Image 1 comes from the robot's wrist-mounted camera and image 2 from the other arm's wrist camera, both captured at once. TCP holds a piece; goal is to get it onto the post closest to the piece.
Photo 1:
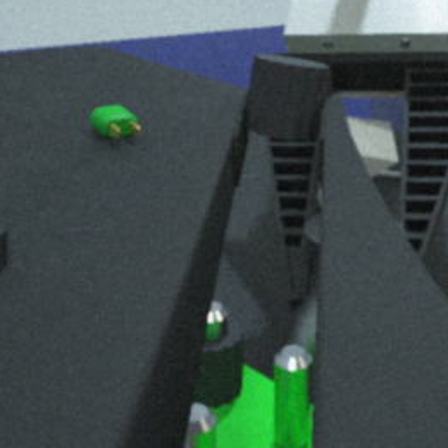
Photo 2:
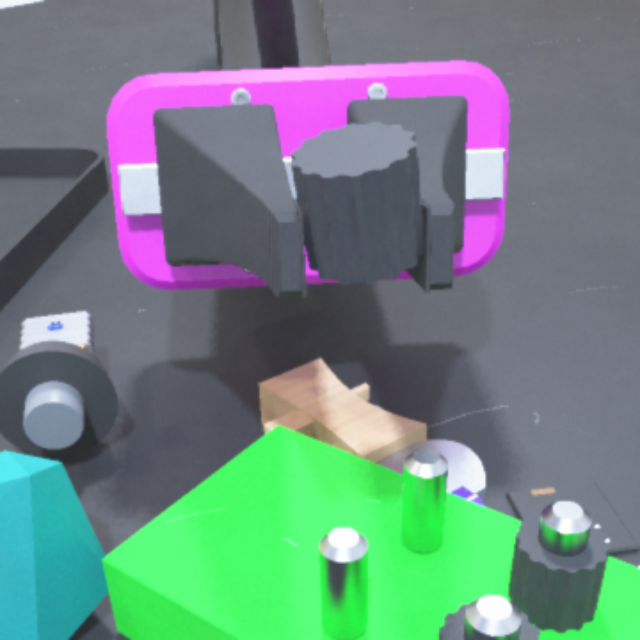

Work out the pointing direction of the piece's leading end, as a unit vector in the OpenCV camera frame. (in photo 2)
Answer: [0.17, 0.75, 0.64]
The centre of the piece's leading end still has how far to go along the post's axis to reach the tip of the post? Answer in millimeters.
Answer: 52 mm
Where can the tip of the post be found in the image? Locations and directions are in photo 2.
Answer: [343, 537]
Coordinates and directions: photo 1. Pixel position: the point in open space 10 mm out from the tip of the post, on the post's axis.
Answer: [294, 310]
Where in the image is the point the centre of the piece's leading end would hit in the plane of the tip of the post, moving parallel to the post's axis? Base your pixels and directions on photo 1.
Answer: [276, 353]
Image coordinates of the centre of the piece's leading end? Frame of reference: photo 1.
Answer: [280, 131]
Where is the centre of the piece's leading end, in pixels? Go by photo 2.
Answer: [366, 253]
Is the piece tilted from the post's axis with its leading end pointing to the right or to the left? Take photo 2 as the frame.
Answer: right
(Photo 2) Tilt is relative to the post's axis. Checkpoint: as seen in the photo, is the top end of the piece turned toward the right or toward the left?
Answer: left
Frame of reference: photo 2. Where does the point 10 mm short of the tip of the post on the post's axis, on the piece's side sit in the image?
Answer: [342, 492]
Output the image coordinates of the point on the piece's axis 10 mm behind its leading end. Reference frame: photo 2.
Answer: [357, 187]
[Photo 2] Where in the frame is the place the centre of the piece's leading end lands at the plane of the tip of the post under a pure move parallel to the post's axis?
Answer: [364, 532]
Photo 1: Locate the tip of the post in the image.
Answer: [293, 351]
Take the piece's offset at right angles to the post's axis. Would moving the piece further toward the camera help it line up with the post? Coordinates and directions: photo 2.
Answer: Yes
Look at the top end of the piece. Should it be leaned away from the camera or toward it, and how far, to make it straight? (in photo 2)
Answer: Away from the camera, 6 degrees
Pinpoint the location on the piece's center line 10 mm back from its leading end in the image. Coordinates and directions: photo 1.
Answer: [288, 85]
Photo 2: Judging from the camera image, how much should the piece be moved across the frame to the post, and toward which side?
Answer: 4 mm toward the left
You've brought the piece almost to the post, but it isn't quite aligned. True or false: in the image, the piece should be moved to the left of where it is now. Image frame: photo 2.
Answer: True
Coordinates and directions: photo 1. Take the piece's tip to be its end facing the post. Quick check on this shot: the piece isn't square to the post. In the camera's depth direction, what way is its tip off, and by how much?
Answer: Toward the camera, 5°
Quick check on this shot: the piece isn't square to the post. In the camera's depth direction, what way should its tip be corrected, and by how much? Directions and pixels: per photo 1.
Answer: Away from the camera, 5°
